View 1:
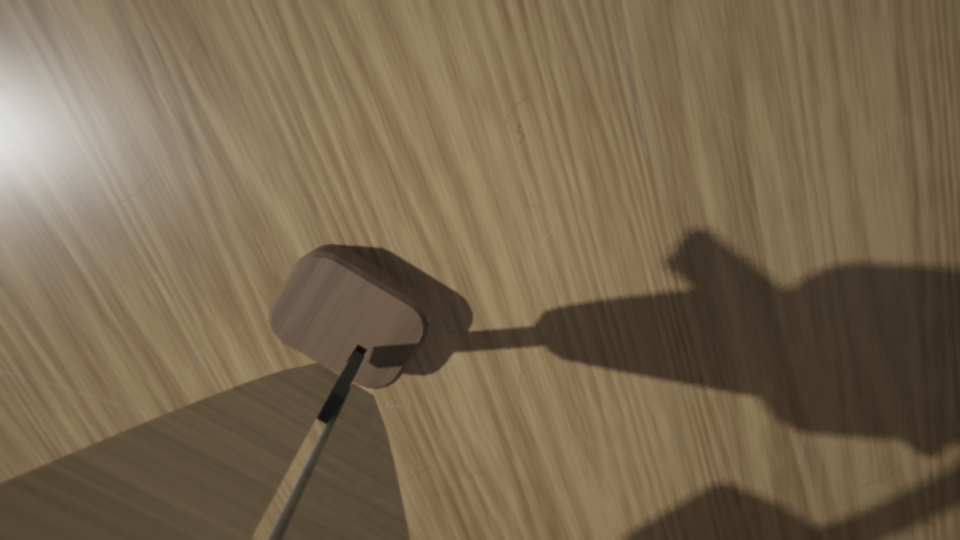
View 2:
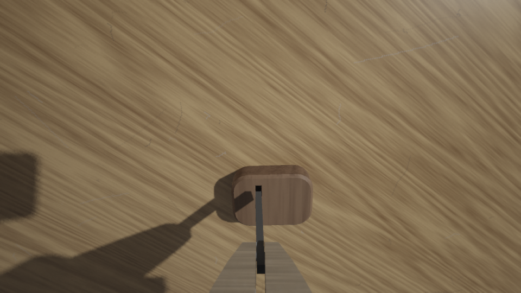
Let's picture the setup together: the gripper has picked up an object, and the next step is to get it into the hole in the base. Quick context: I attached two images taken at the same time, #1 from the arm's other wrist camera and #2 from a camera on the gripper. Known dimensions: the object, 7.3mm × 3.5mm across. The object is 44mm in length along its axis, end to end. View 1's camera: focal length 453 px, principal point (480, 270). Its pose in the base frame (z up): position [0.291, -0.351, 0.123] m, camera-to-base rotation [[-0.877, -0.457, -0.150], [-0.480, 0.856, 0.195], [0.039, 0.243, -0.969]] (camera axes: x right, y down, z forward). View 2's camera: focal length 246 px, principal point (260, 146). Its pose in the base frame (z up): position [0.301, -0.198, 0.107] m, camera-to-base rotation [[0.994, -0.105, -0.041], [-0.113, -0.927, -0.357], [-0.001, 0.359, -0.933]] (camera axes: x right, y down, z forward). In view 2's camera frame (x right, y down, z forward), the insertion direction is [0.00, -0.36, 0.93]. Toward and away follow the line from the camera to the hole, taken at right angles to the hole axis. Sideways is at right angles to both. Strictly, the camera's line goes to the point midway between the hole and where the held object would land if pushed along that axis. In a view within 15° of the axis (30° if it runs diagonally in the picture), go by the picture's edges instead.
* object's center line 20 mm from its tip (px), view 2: (259, 224)
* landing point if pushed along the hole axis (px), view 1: (357, 356)
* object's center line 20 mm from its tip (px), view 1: (344, 379)
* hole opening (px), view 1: (357, 356)
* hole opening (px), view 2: (258, 191)
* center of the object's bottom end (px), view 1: (354, 362)
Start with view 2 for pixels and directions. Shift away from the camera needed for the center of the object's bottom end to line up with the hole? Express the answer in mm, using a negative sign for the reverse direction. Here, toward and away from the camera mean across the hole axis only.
0.0
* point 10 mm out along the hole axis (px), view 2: (258, 200)
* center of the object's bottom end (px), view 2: (258, 196)
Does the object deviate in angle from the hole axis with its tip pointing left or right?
left
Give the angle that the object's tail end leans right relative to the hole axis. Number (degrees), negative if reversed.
2
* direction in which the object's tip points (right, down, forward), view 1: [-0.14, -0.04, 0.99]
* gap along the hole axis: 5.2 mm
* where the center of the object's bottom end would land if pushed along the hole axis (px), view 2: (258, 191)
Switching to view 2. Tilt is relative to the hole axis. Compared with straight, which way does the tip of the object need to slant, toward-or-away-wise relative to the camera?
Away from the camera
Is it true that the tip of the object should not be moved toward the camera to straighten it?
Yes
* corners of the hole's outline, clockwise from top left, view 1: (358, 344), (367, 350), (356, 367), (347, 362)
